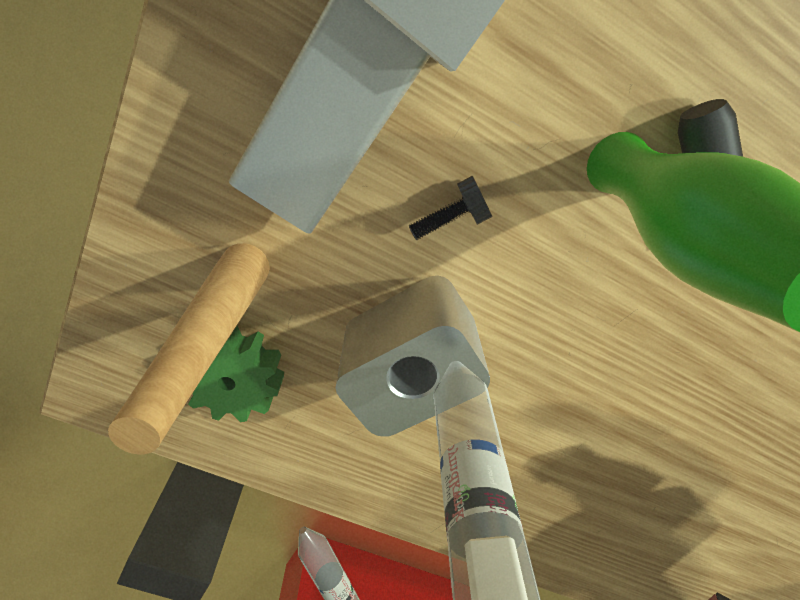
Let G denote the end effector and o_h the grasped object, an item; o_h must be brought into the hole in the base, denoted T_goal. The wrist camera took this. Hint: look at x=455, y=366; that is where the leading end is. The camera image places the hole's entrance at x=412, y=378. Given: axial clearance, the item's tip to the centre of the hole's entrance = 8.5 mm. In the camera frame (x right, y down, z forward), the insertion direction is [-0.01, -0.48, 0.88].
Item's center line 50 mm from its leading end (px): x=472, y=465
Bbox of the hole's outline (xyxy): [388, 358, 437, 396]
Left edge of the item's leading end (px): x=449, y=366
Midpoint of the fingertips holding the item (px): x=494, y=590
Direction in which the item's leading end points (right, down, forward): [0.00, -0.48, 0.88]
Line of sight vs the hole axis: 38°
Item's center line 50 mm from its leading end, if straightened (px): x=473, y=465
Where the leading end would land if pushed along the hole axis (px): x=453, y=353
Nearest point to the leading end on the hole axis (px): x=413, y=391
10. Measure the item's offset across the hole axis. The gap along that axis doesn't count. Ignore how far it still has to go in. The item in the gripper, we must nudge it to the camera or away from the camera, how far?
Away from the camera, 10 mm.
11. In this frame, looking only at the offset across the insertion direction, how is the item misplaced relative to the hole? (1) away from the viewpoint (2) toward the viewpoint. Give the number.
2
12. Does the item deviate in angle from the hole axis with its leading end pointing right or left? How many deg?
0°
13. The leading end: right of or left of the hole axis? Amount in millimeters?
Right, 18 mm
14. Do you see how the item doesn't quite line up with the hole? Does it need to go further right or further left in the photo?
It needs to go further left.
